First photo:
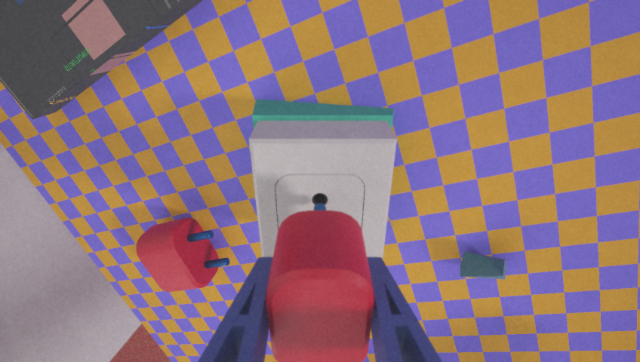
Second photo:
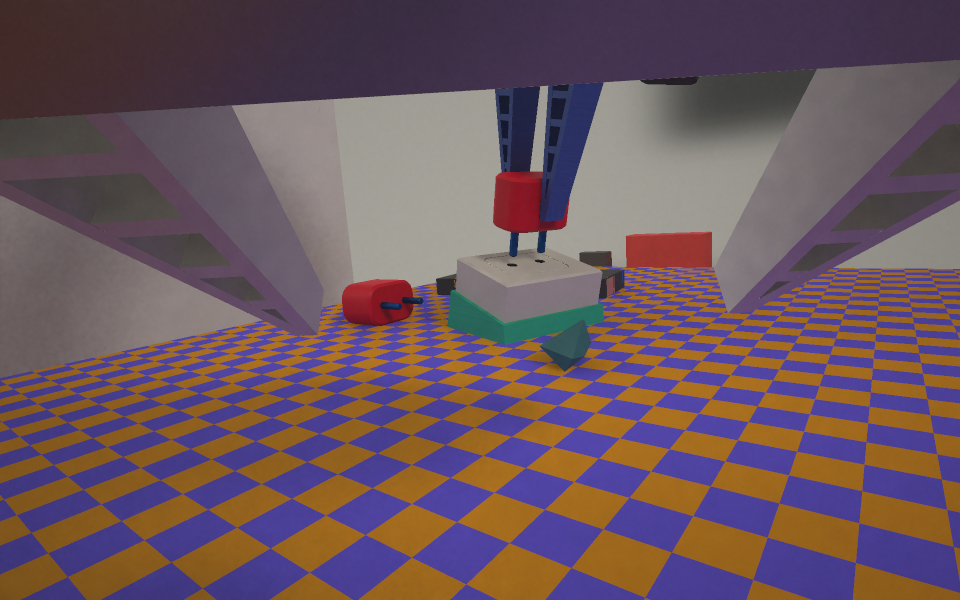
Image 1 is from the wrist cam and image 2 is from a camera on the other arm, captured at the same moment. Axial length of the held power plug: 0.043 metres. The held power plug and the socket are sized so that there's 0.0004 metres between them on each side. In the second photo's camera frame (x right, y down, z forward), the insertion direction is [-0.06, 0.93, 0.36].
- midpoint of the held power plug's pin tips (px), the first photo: [319, 229]
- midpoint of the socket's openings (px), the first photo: [319, 221]
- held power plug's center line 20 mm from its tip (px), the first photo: [319, 268]
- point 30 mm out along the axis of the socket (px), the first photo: [319, 279]
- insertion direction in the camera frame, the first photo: [0.00, -0.48, 0.88]
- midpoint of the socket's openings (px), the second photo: [526, 263]
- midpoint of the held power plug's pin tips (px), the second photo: [527, 254]
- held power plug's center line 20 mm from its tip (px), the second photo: [530, 218]
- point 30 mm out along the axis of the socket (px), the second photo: [531, 209]
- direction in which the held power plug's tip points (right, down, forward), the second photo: [-0.05, 0.93, 0.36]
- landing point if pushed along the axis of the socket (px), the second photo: [526, 263]
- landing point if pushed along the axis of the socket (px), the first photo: [319, 221]
